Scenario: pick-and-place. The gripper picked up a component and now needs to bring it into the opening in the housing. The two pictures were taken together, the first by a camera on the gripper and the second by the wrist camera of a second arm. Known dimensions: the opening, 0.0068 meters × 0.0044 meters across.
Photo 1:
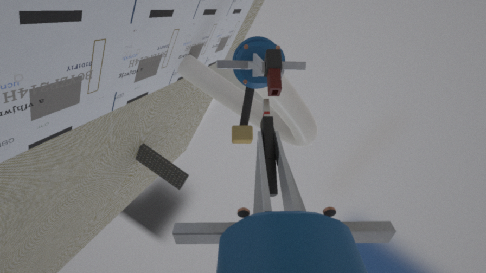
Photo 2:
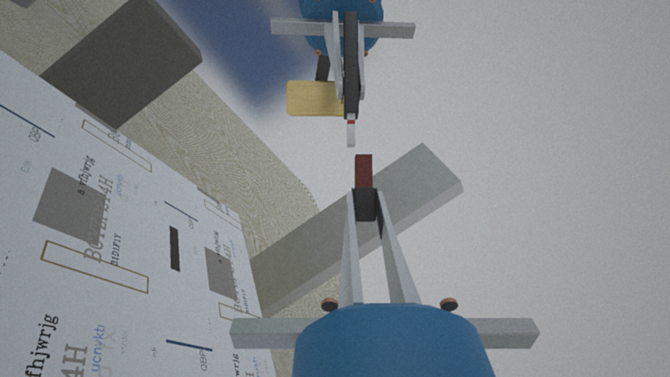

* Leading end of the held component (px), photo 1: [265, 100]
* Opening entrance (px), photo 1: [274, 92]
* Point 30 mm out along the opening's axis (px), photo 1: [277, 129]
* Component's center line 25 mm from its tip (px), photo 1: [267, 131]
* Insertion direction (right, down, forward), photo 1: [-0.01, -0.94, 0.34]
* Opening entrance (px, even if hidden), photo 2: [363, 156]
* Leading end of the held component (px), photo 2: [351, 146]
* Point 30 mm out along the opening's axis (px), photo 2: [362, 101]
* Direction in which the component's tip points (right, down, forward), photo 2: [0.00, 0.99, -0.10]
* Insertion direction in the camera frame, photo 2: [0.00, 0.99, -0.10]
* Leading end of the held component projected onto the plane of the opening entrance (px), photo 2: [351, 154]
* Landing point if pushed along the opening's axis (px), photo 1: [265, 95]
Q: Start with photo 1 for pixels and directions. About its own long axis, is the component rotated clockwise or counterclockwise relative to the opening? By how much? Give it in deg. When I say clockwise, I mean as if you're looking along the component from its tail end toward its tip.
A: Unclear from this view: somewhere between 24 degrees clockwise and 27 degrees counterclockwise. A closer look or another angle would help.
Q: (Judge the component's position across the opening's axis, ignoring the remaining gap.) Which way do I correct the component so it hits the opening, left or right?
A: right
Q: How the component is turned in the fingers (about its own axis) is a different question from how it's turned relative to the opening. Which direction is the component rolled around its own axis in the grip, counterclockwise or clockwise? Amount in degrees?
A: Hard to tell from this view: probably between 41 degrees clockwise and 9 degrees counterclockwise. I'd look again from closer, or from another side.
